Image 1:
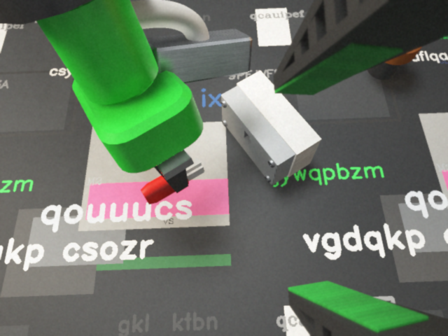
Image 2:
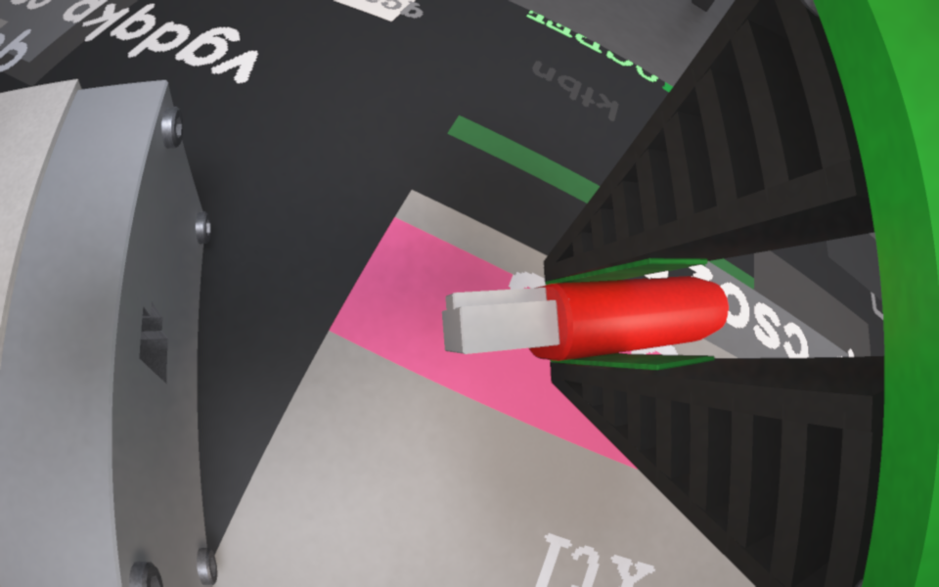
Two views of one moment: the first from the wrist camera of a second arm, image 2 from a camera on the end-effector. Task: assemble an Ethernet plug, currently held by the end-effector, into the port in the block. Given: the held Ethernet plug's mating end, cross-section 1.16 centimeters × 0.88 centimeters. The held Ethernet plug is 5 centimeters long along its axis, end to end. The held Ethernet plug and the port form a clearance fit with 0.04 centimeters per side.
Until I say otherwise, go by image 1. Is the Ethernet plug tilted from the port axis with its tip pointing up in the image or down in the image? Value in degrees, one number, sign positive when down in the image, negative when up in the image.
+1
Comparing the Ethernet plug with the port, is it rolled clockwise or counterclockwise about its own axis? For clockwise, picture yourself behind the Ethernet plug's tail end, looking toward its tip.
counterclockwise
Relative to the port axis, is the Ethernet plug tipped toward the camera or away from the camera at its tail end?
toward
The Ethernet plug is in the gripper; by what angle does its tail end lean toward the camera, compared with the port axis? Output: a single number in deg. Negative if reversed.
+2
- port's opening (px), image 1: [246, 137]
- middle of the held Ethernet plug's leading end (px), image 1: [200, 165]
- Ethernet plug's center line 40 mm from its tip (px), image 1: [156, 190]
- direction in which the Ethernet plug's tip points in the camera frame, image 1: [0.84, -0.49, 0.25]
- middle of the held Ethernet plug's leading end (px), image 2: [451, 330]
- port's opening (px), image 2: [154, 347]
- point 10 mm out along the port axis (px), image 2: [219, 344]
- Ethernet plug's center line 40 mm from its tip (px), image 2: [665, 311]
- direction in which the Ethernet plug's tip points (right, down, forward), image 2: [-0.96, 0.06, -0.28]
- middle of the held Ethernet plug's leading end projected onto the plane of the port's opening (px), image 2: [155, 346]
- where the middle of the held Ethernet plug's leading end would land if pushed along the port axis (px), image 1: [246, 137]
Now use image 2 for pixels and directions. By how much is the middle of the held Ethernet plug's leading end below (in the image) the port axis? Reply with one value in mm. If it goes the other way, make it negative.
-0.1
